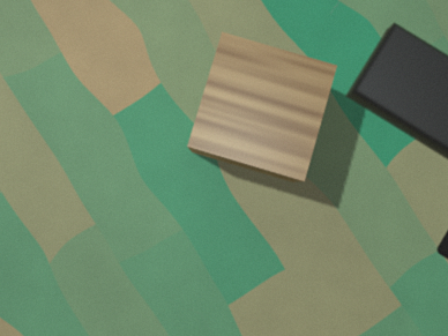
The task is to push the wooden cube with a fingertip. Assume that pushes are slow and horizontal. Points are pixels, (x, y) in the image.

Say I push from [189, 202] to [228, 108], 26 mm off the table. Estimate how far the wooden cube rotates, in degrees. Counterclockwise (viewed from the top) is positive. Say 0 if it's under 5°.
-32
